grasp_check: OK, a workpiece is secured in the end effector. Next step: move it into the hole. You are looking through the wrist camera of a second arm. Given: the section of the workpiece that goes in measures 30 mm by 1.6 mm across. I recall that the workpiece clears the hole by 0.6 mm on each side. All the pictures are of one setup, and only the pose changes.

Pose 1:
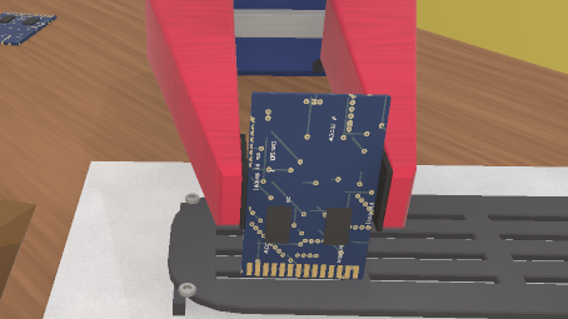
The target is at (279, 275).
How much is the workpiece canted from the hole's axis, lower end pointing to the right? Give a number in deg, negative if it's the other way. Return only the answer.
0
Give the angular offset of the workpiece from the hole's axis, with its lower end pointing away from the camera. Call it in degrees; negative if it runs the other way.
-6
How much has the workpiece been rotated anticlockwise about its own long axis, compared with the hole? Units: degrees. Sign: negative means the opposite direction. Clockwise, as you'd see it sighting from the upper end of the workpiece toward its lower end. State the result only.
0
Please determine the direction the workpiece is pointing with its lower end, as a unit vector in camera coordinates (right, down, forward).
[-0.01, 0.88, 0.48]
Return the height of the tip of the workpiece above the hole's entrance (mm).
0.4 mm

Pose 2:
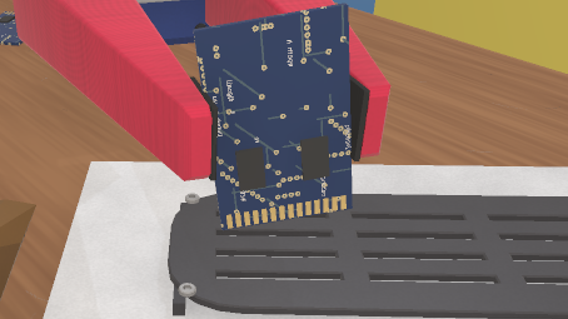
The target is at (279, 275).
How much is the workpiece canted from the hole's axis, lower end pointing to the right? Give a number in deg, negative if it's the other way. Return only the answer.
8
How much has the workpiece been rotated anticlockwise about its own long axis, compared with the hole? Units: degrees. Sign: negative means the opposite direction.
6
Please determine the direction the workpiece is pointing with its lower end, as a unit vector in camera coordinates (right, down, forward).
[0.15, 0.82, 0.56]
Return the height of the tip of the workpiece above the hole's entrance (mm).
19.6 mm

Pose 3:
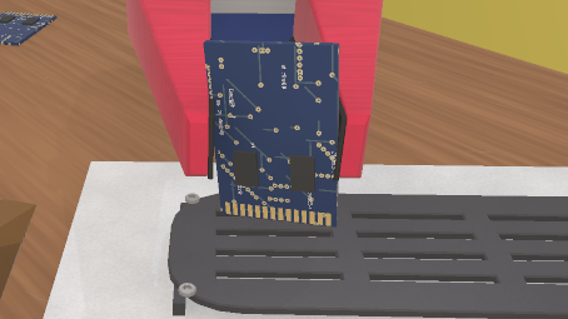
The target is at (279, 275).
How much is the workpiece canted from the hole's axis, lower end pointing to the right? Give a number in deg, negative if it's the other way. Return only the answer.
6
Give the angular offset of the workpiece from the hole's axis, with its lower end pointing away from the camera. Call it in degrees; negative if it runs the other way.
2
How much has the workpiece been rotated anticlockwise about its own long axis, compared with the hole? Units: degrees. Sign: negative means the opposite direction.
-20
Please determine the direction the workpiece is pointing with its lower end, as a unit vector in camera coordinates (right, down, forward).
[0.12, 0.80, 0.59]
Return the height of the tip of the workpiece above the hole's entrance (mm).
9.9 mm
